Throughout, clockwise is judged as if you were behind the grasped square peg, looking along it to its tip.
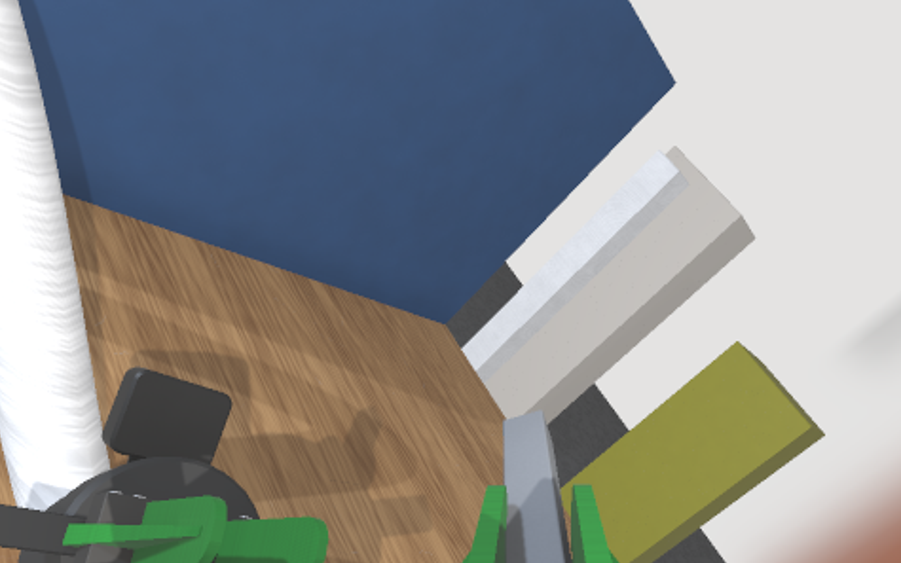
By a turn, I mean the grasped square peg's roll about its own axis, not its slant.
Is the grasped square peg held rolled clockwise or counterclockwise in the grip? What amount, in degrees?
counterclockwise, 15 deg

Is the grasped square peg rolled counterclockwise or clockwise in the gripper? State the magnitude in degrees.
counterclockwise, 15 deg
